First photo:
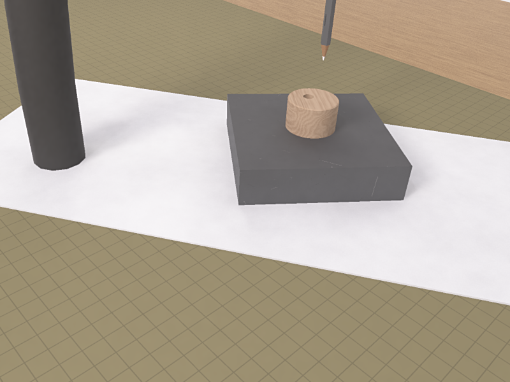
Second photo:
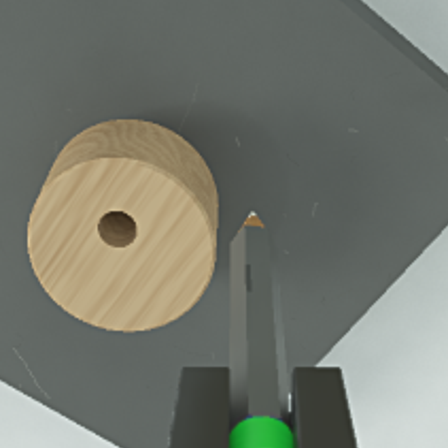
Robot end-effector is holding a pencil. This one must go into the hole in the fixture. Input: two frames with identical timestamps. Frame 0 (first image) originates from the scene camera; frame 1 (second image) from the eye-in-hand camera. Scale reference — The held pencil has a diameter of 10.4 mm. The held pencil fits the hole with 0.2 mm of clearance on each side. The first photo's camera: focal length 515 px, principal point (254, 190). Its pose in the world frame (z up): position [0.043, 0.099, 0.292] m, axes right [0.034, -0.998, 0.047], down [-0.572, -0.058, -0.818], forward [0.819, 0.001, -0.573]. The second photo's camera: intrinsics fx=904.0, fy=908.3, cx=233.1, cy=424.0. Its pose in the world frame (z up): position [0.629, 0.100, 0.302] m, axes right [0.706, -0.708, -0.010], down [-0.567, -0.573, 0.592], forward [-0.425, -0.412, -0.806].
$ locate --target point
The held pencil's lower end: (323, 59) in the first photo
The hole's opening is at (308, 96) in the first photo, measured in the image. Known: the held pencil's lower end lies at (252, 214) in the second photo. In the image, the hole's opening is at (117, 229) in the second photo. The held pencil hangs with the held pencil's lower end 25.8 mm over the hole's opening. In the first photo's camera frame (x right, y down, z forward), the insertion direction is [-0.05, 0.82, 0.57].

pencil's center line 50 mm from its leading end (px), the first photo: (329, 11)
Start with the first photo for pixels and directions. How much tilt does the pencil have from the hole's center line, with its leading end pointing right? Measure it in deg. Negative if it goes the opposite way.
0
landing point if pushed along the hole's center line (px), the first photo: (320, 82)
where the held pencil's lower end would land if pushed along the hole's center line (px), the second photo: (251, 174)
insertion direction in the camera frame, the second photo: [0.01, -0.59, 0.81]
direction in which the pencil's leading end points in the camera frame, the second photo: [0.00, -0.59, 0.81]
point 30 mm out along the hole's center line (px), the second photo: (103, 280)
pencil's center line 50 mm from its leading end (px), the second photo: (256, 317)
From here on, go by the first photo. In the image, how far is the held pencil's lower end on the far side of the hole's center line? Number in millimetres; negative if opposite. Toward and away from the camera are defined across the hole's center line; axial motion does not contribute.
38.3
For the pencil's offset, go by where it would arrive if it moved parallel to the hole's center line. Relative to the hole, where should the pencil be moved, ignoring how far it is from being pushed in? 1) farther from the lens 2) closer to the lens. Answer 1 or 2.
2
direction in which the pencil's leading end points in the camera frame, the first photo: [-0.05, 0.82, 0.57]
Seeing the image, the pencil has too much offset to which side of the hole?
The right
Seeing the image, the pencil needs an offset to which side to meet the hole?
The left
